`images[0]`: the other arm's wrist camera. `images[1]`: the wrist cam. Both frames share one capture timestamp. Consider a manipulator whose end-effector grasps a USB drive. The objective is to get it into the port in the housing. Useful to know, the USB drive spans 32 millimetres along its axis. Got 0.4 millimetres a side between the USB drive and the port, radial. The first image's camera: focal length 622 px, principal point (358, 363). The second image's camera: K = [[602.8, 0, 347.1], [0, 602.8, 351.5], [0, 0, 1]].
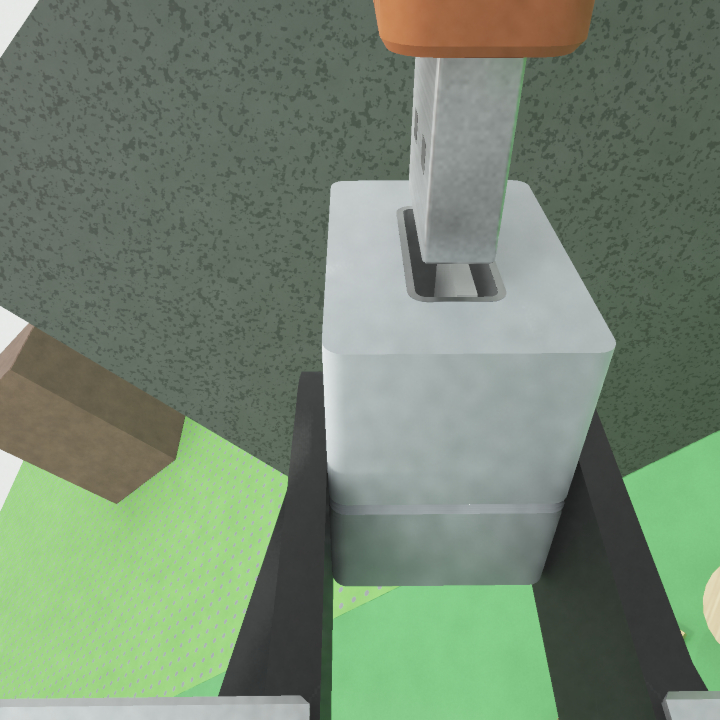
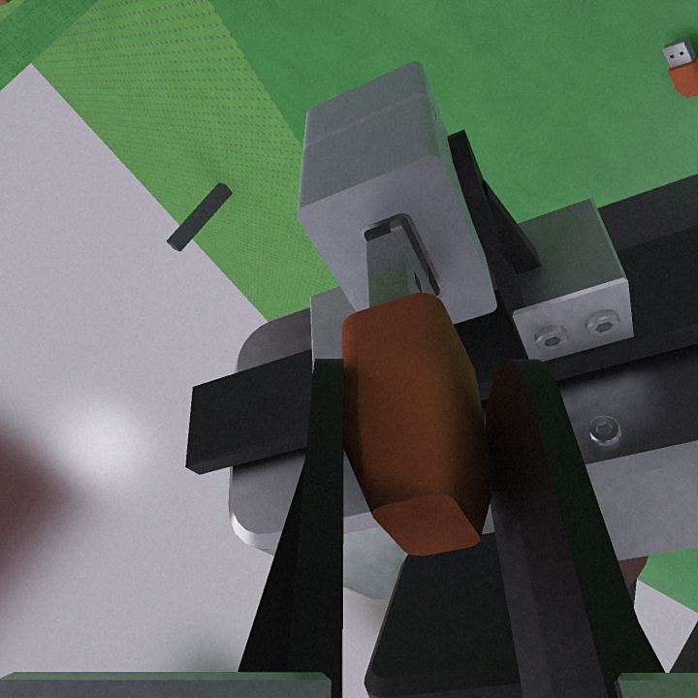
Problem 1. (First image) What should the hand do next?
It's lined up and straight, so push it straight in.

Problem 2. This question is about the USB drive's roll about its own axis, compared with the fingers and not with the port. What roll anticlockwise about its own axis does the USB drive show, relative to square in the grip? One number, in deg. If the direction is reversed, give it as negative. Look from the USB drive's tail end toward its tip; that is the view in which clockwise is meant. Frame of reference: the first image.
25
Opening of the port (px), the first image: (445, 248)
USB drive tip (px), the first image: (447, 222)
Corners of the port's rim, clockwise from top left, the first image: (402, 209), (469, 209), (500, 297), (415, 297)
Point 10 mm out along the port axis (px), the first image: (460, 99)
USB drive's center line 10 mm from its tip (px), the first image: (462, 65)
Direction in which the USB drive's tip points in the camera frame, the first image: [0.00, 0.78, 0.62]
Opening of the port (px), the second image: (403, 264)
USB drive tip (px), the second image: (403, 272)
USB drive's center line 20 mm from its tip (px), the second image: (416, 411)
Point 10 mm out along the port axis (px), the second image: (409, 324)
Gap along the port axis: 2 mm
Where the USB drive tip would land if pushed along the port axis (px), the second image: (402, 262)
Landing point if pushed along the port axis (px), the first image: (444, 245)

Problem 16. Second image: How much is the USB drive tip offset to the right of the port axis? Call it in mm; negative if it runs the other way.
0

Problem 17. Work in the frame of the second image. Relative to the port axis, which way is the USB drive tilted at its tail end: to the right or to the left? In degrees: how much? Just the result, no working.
0°
